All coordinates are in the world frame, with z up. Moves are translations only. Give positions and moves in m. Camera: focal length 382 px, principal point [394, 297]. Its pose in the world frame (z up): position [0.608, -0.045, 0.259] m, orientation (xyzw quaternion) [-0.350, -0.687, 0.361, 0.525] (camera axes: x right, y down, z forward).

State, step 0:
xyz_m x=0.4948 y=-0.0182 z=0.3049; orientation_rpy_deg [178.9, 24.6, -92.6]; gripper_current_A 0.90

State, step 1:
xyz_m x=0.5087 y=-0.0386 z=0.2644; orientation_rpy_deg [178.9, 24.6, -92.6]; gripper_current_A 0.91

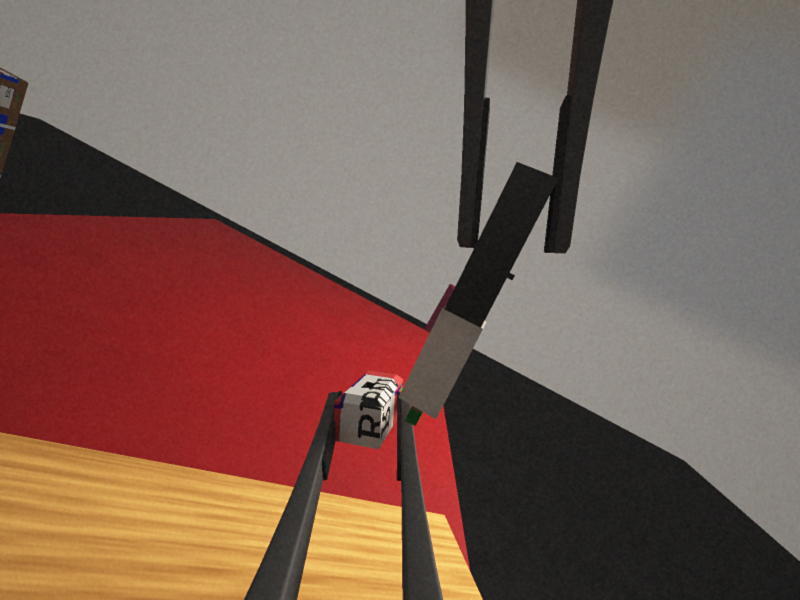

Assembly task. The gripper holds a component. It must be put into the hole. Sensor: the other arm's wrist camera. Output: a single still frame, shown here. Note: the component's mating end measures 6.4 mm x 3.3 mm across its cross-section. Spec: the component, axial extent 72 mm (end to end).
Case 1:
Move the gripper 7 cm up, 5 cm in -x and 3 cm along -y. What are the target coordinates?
x=0.4587 y=-0.0686 z=0.3344
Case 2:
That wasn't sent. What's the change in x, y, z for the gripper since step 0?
x=0.0139 y=-0.0204 z=-0.0405
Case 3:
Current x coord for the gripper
0.5087
